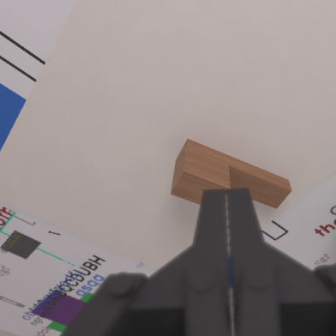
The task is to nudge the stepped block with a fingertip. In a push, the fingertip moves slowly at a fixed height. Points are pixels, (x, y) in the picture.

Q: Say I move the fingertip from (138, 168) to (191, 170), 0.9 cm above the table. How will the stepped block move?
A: It slides, and turns clockwise by about 5° (seen from above).
